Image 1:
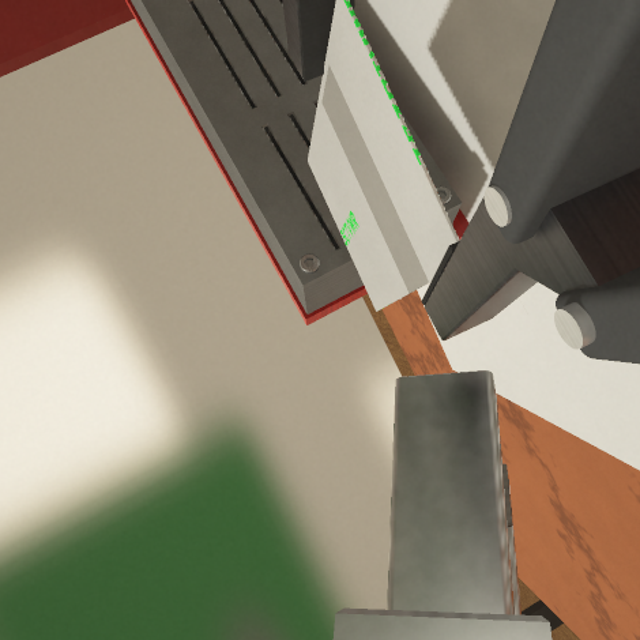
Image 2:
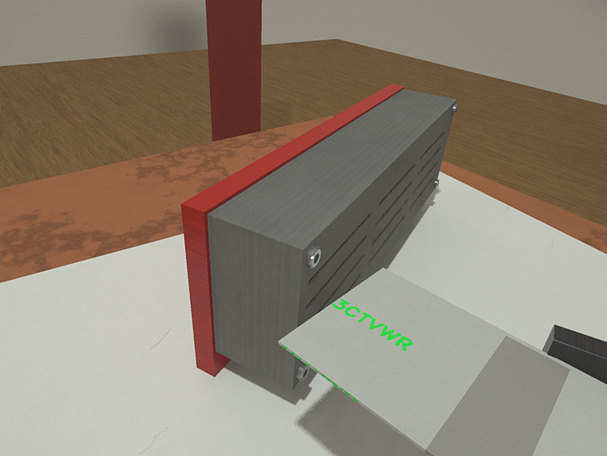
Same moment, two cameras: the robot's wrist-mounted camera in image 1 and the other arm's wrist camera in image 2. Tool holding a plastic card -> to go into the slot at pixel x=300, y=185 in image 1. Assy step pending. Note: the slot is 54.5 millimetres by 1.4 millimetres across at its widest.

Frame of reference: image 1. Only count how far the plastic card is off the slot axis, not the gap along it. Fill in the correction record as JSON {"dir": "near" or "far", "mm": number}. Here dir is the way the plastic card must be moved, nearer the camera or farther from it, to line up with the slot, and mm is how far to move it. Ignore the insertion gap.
{"dir": "far", "mm": 24.5}
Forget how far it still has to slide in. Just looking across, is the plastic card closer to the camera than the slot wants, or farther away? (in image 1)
closer
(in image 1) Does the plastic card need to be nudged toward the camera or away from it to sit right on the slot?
Away from it
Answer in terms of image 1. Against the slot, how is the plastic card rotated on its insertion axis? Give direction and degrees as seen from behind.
Clockwise 4°
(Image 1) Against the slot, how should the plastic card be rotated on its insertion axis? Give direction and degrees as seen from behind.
Anticlockwise 4°
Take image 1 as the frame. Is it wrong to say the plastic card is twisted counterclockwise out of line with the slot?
Yes
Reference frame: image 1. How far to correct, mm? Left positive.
13.6 mm
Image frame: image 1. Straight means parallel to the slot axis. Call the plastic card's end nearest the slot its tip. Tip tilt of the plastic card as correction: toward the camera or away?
As correction, the tip should be tilted 11° toward the camera.
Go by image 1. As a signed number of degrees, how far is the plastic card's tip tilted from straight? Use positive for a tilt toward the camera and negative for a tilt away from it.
-11°
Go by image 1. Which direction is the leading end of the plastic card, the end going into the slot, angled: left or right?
left
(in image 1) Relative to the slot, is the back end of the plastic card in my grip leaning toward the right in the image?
Yes
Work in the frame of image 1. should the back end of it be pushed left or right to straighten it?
left
